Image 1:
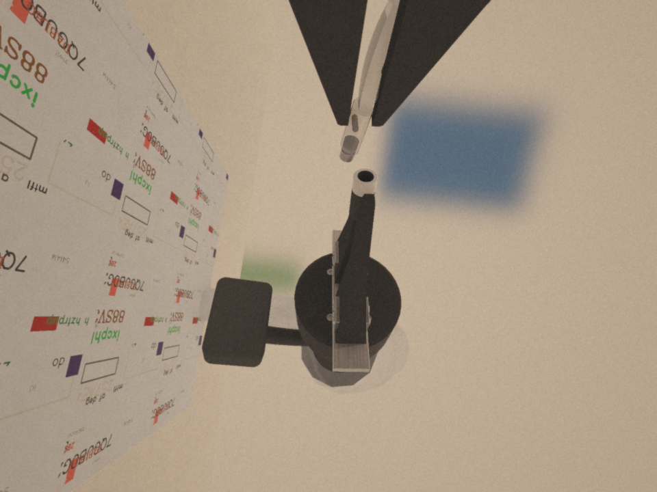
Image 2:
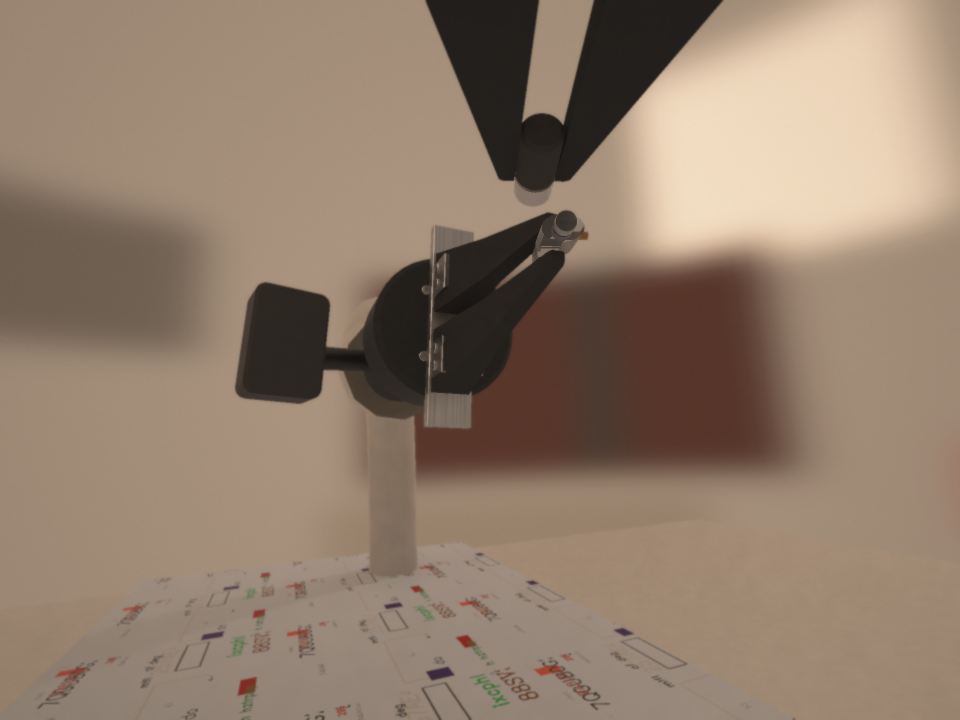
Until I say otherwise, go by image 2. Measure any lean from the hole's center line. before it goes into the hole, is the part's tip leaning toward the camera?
yes
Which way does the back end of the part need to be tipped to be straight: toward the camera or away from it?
The back end needs to be tipped toward the camera.
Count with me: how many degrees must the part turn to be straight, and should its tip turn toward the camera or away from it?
10.5 degrees, away from the camera.
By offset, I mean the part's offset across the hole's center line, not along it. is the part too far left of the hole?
no
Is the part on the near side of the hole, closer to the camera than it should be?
Yes
